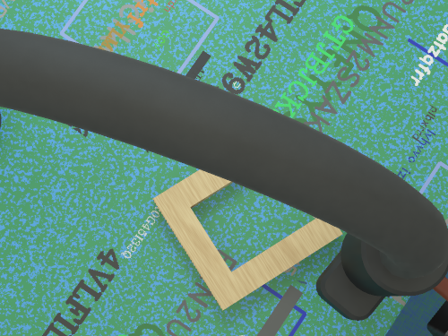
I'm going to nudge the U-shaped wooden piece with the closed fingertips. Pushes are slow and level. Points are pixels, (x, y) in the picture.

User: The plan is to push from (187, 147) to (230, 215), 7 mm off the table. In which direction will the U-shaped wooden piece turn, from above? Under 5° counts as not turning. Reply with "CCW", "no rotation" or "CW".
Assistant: no rotation
